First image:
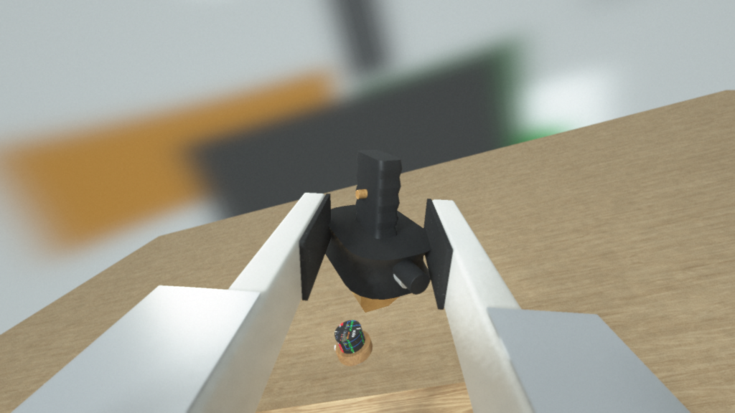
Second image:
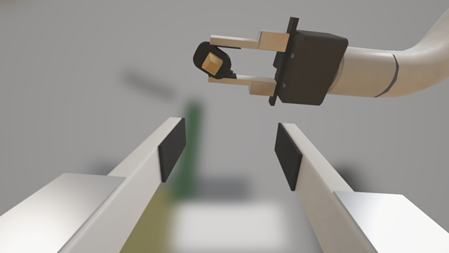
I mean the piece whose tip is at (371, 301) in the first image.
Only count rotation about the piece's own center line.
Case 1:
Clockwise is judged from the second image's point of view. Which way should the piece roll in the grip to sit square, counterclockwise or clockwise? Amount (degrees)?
counterclockwise, 28°
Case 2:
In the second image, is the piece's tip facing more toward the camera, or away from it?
toward
